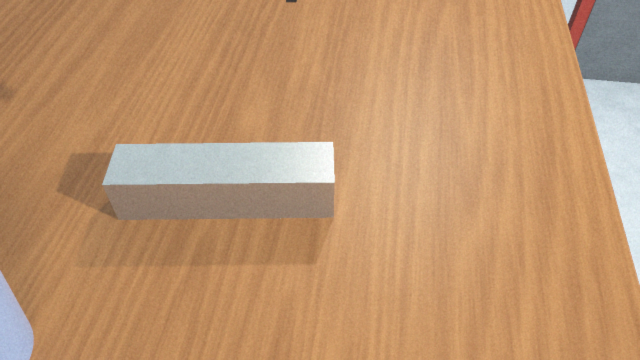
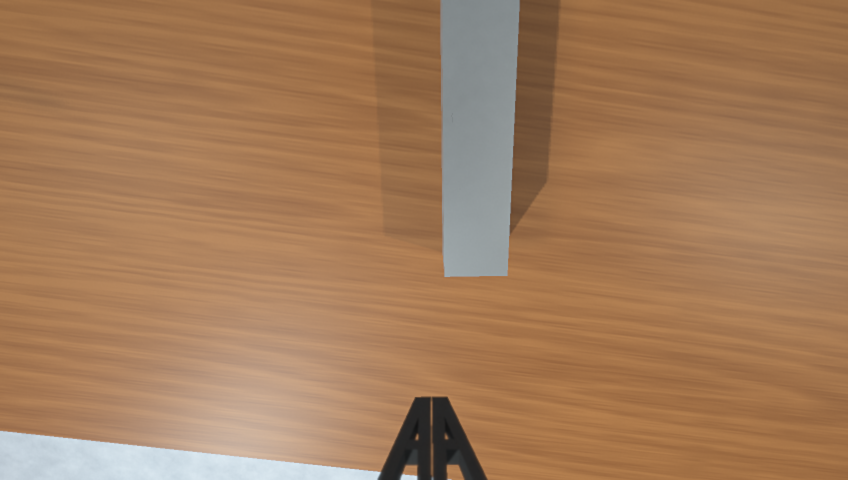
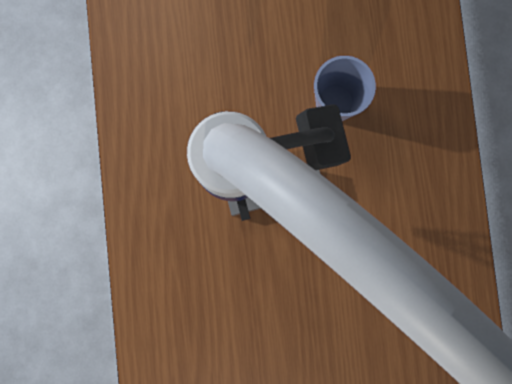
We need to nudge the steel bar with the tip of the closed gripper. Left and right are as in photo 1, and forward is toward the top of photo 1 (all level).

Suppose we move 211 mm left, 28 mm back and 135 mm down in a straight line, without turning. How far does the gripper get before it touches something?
About 187 mm
